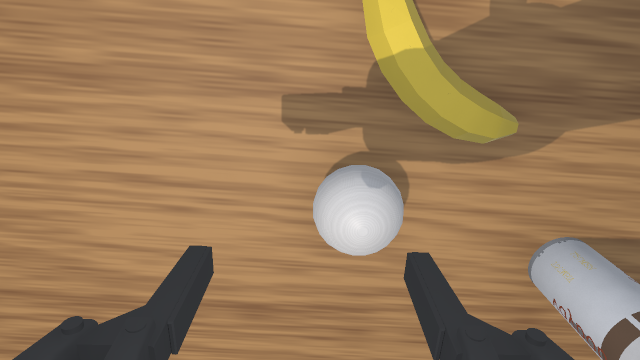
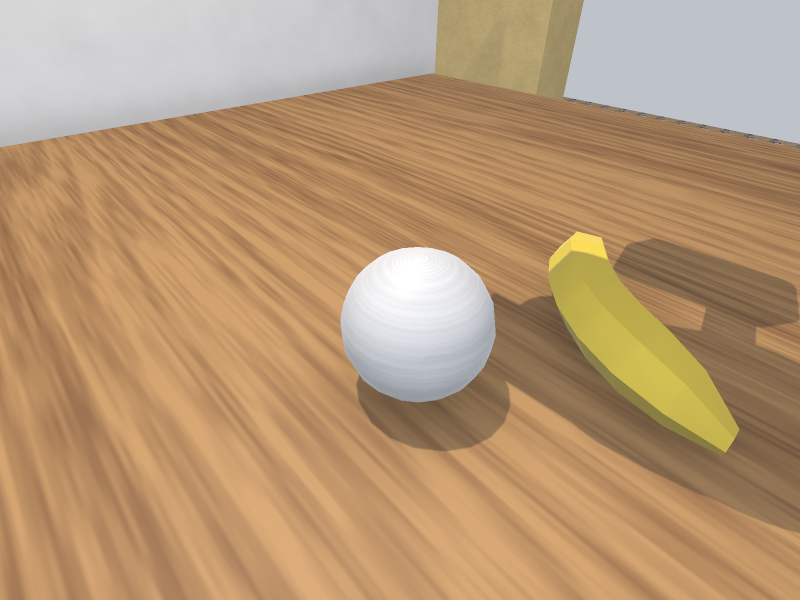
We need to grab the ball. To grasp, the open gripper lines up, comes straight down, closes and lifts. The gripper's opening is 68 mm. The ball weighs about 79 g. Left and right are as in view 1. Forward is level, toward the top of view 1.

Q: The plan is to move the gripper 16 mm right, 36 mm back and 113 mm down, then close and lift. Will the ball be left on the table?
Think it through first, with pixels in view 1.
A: Open fingertips: [286, 211] and [386, 214]
Their height above the table: 40 mm
Way in: a finger hits the ball at [390, 231].
Answer: Yes.

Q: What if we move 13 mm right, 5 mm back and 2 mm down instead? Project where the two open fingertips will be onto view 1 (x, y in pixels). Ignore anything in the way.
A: [251, 267] and [437, 272]

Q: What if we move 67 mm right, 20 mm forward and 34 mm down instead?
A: [388, 171] and [547, 177]

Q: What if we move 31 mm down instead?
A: [232, 219] and [389, 224]
